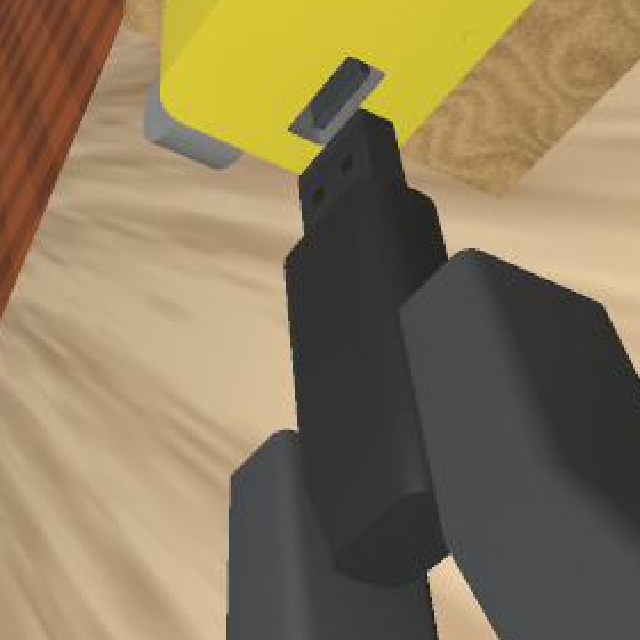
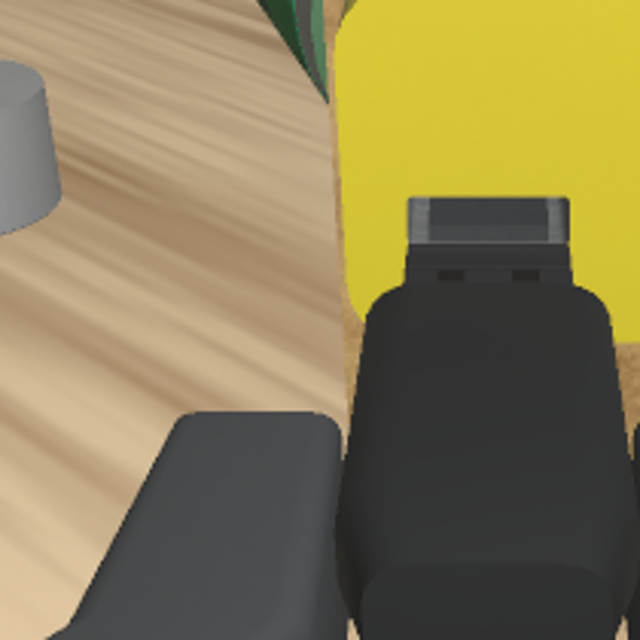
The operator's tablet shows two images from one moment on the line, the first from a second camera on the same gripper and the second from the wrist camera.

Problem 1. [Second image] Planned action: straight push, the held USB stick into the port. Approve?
Yes. It's lined up and straight, so guide it straight in.
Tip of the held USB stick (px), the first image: (344, 150)
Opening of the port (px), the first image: (335, 102)
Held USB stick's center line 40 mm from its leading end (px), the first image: (402, 510)
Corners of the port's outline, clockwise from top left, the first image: (348, 55), (387, 73), (323, 147), (285, 130)
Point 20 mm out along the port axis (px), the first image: (357, 237)
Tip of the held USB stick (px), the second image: (488, 270)
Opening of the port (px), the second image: (488, 227)
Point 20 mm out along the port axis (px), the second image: (488, 347)
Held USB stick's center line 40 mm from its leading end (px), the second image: (487, 595)
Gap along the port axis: 8 mm
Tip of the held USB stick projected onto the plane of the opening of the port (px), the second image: (488, 229)
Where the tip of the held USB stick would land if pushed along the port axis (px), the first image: (336, 103)
